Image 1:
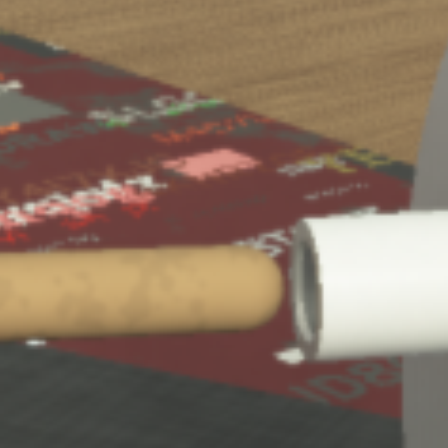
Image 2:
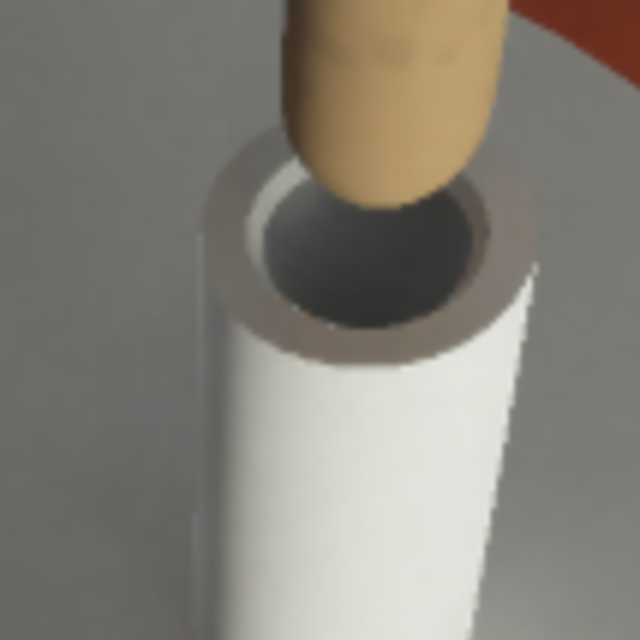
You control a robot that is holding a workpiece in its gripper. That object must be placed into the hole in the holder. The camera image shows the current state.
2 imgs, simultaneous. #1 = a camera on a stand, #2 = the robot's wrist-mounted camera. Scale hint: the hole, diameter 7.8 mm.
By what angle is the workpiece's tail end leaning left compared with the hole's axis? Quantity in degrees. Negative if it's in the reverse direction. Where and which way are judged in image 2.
0
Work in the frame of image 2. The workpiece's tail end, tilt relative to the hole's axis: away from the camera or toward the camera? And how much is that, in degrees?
3° away
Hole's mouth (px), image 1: [305, 290]
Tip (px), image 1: [282, 286]
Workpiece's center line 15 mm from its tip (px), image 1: [114, 293]
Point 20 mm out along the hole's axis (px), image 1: [82, 304]
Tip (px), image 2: [378, 175]
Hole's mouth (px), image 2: [368, 232]
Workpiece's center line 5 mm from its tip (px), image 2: [390, 54]
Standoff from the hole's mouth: 2.0 mm
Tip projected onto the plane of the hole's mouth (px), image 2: [374, 218]
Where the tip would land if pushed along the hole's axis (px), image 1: [303, 285]
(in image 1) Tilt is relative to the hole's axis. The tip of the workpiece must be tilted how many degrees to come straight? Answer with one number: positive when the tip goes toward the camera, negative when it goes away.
-2°
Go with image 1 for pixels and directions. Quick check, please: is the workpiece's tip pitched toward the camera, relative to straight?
Yes
